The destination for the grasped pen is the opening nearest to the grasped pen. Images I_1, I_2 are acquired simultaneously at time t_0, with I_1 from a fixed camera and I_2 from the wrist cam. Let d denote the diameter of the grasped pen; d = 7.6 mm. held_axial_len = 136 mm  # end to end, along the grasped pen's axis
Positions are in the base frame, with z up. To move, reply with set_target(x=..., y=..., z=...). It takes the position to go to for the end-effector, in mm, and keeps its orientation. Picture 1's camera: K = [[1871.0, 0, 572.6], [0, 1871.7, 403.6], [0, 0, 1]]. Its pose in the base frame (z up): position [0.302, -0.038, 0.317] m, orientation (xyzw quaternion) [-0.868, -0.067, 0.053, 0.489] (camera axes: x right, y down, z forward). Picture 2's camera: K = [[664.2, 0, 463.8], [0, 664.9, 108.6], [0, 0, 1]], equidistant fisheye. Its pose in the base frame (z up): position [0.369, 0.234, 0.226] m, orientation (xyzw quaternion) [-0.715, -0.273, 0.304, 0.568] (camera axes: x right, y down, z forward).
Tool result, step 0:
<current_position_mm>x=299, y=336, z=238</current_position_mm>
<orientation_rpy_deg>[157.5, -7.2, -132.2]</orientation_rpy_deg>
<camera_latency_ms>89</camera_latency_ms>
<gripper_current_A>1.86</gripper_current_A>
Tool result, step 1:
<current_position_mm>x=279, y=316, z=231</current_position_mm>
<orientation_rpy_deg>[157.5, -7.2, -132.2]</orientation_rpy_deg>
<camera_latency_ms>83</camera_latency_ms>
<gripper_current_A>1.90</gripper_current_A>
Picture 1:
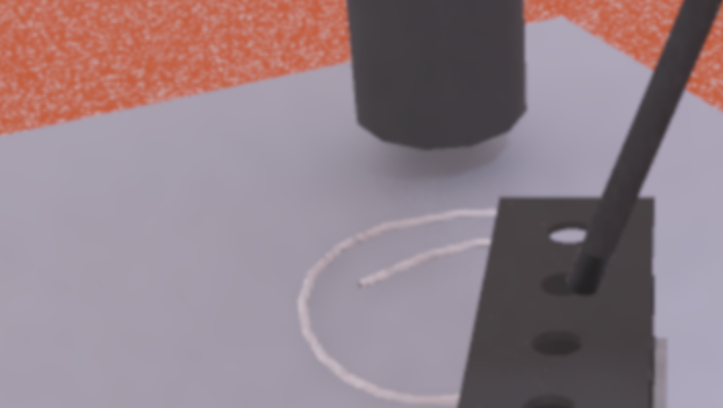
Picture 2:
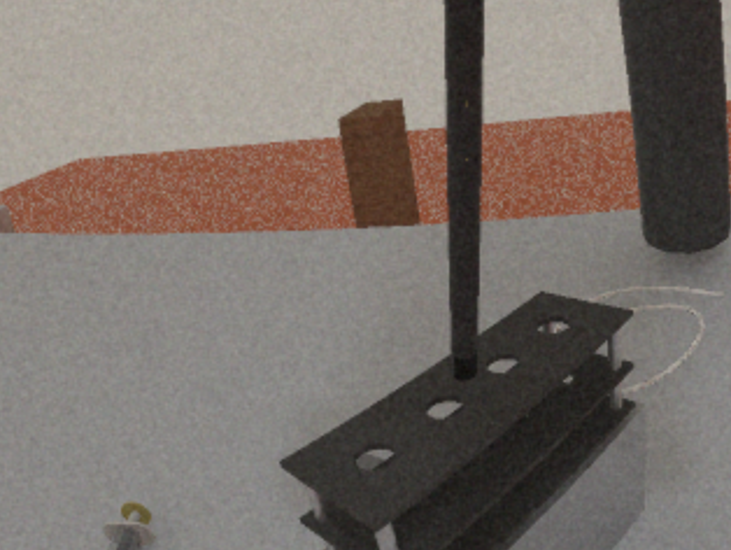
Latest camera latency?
83 ms

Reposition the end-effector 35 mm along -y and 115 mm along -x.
set_target(x=164, y=281, z=231)
